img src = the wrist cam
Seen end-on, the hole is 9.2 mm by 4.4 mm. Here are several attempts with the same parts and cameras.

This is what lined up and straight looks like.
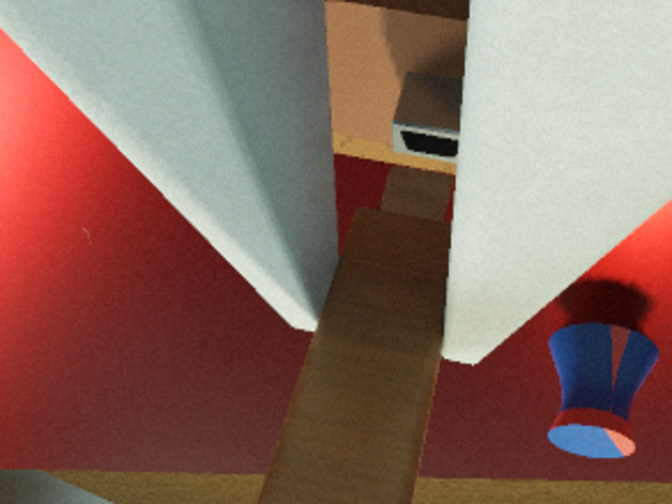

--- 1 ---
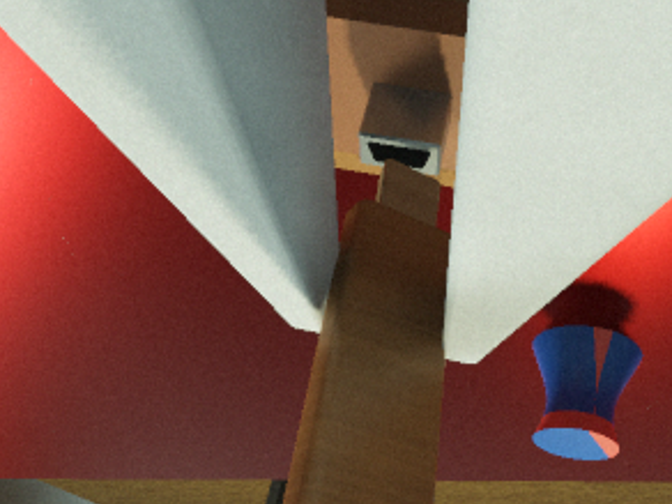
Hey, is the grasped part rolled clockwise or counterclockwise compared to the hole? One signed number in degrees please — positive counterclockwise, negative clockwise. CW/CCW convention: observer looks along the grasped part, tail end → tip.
-30
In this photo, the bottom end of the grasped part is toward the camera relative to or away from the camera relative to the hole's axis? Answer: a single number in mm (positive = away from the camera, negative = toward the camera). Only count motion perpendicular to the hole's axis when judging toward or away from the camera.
-0.4

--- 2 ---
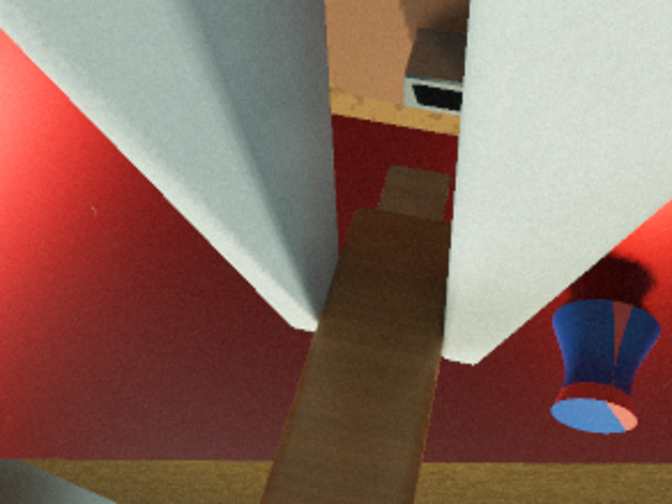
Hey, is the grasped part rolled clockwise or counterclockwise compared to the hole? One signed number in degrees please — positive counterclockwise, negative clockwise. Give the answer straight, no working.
0
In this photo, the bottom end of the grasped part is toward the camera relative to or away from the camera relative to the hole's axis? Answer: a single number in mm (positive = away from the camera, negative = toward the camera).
0.0

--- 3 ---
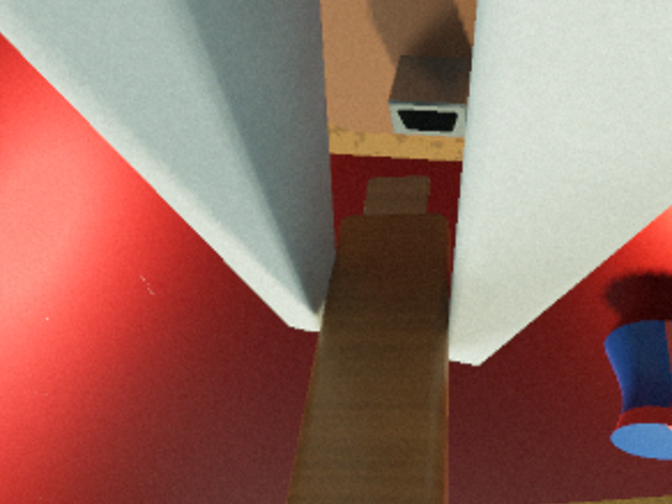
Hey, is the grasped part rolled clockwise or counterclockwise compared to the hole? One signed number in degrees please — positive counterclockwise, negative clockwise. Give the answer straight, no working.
1
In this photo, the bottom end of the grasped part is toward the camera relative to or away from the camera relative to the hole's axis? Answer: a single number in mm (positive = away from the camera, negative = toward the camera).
2.0

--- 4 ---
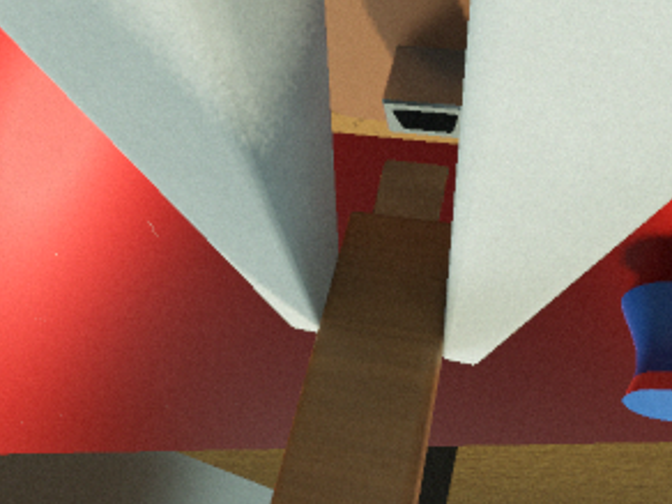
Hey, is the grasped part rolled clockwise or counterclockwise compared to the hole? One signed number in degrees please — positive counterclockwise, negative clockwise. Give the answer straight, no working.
0
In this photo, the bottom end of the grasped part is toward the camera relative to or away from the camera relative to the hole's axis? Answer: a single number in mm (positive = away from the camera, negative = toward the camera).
2.1

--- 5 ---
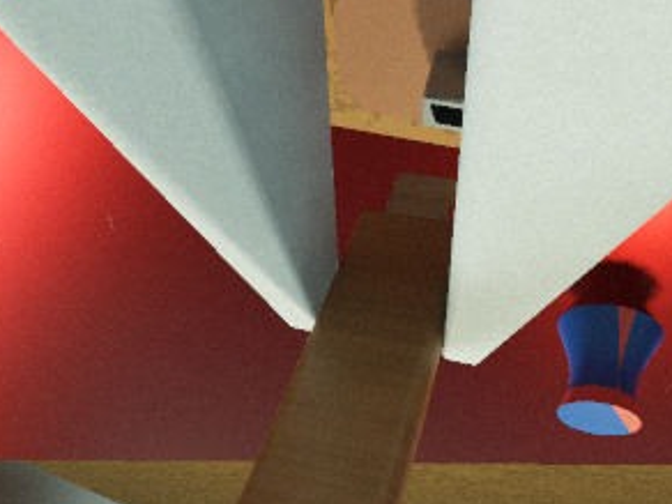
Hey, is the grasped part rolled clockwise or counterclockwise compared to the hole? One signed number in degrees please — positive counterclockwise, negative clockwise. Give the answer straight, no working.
8
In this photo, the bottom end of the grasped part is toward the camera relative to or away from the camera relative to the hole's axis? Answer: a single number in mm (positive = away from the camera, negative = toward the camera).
-3.9

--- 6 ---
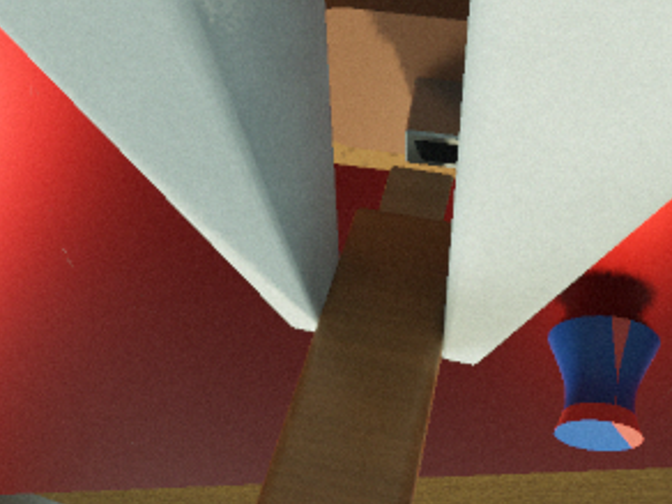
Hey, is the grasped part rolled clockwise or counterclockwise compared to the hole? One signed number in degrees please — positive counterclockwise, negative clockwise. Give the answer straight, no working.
3
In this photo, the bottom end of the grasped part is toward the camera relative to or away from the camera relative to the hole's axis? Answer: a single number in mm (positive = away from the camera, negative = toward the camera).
4.4

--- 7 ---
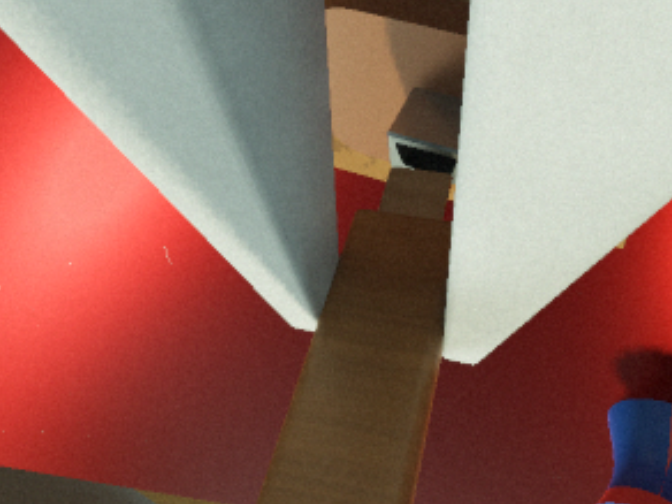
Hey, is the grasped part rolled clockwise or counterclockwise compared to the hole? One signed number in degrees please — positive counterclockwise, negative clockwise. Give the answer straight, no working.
-1
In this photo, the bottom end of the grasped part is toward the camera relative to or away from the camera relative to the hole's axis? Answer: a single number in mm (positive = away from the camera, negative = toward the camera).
1.7
